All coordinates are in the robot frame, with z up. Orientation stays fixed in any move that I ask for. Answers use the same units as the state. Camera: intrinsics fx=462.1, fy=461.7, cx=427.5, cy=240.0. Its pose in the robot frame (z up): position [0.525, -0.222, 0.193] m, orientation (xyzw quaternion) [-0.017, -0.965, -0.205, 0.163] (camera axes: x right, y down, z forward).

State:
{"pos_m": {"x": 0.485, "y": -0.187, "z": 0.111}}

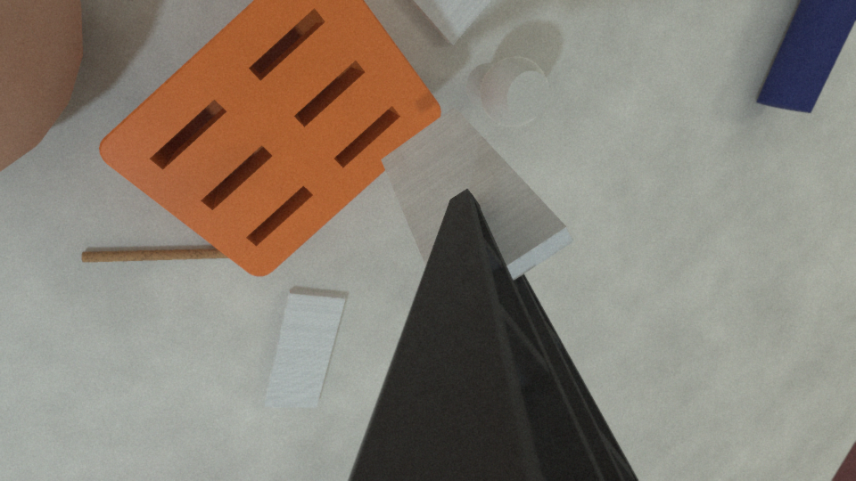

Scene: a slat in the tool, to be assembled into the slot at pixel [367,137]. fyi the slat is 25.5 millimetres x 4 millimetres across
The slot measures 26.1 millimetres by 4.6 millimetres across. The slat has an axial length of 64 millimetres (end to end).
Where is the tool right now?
{"x": 0.485, "y": -0.187, "z": 0.111}

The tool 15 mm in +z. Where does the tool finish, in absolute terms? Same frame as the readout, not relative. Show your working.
Now at {"x": 0.485, "y": -0.187, "z": 0.111}
Move by {"x": 0.000, "y": 0.000, "z": 0.015}
x: 0.485 + 0.000 = 0.485
y: -0.187 + 0.000 = -0.187
z: 0.111 + 0.015 = 0.126
So: {"x": 0.485, "y": -0.187, "z": 0.126}

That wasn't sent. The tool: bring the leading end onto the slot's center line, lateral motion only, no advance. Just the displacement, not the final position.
{"x": 0.010, "y": 0.005, "z": 0.000}
